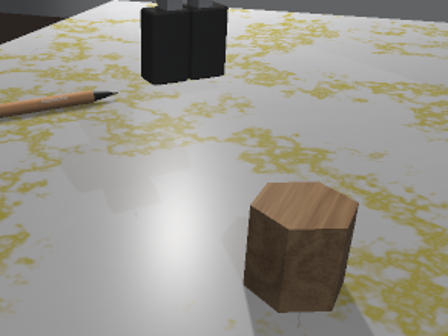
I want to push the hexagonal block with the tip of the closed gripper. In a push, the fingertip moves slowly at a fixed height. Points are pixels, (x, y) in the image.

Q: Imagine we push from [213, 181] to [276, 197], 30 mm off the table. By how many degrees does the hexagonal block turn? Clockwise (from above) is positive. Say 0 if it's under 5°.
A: 14
